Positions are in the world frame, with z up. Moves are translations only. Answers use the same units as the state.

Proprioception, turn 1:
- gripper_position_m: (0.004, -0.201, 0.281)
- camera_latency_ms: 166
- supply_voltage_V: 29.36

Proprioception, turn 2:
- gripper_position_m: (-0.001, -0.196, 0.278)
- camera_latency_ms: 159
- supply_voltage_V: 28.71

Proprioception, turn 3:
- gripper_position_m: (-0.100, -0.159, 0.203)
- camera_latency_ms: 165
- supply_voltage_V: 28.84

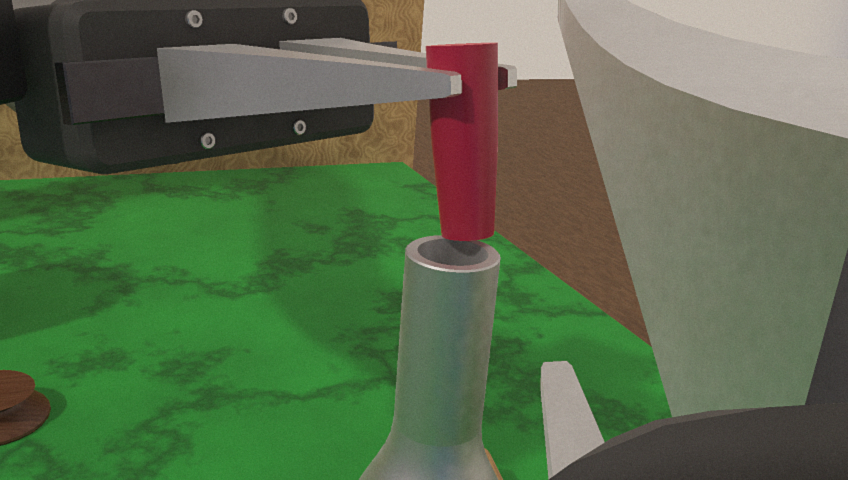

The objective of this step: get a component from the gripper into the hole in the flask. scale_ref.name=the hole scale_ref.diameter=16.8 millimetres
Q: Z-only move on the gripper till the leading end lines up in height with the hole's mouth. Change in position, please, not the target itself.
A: (0.000, 0.000, -0.001)
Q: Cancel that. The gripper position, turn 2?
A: (-0.001, -0.196, 0.278)
